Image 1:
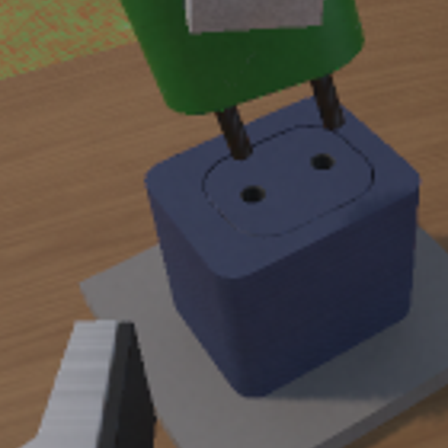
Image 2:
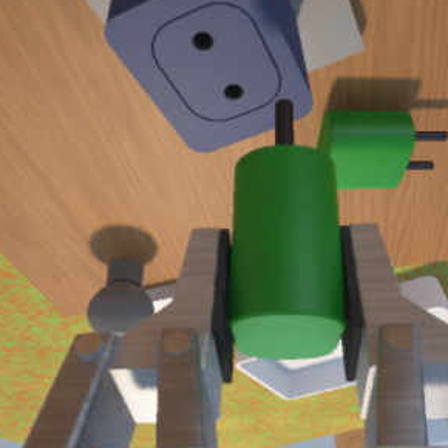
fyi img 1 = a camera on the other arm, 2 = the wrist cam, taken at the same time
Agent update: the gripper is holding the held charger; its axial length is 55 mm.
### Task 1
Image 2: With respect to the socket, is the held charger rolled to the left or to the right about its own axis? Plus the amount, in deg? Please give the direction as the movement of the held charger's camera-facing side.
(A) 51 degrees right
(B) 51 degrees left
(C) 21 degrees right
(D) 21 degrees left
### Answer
C

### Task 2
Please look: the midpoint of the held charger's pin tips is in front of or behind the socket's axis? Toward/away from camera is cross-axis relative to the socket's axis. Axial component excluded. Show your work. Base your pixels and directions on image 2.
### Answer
Image 2: tip at (283, 126), socket at (219, 68)
Image 1: tip at (289, 140), socket at (288, 177)
Let g be the gap along the axis, d the offset away from image 2's camera, and s the offset to the right in image 2
s ≈ 16.0 mm
In image 2 it looks 14.8 mm out along the axis: 0.58 g + 0.81 d - 0.07 s = 14.8
In image 1 it looks 7.4 mm out along the axis: 0.74 g - 0.1 d - 0.67 s = 7.4
Solving: g = 24.7 mm, d = 1.9 mm
Final answer: behind

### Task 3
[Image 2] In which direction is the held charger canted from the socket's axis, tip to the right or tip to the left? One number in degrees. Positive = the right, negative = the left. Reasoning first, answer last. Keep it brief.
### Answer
Tip at (283, 126)
50 mm back along its center line: (286, 316)
If it were straight, that would be at (308, 297)
The difference has a component of 21.3 px to the left
At about 4.84 px/mm, that's 21.3 / 4.84 = 4.4 mm
Its rear end leans asin(4.4 / 50) = 5° that way, so its tip points to the right
Final answer: 5

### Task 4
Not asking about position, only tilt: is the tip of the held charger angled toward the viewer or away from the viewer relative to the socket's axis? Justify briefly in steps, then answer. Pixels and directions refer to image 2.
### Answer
If it were straight, the held charger would be seen about 42° from end-on
It's seen about 53° from end-on
Its rear end leans 53 - 42 = 11° away from the viewer, so its tip points toward the viewer
Final answer: toward

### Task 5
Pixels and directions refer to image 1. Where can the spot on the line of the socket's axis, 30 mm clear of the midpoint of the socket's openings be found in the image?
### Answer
(280, 72)

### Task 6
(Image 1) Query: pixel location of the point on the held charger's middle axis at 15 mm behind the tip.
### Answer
(267, 79)

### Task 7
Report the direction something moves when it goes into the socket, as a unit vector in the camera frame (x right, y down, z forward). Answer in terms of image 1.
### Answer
[0.07, 0.63, 0.77]

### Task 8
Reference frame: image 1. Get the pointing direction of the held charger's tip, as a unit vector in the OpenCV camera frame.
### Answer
[0.28, 0.65, 0.71]

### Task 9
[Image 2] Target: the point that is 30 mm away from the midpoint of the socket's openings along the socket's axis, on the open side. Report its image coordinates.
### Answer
(221, 141)

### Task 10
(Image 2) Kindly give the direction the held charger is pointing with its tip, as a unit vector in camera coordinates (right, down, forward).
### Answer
[0.01, -0.89, 0.45]

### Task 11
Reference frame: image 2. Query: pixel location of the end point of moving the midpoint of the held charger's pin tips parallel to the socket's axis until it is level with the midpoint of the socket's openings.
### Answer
(275, 68)

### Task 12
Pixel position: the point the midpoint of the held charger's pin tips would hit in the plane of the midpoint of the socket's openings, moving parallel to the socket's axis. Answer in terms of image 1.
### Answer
(295, 227)

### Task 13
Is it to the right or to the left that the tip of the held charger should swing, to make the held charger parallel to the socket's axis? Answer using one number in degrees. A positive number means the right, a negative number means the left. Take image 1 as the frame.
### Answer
-12
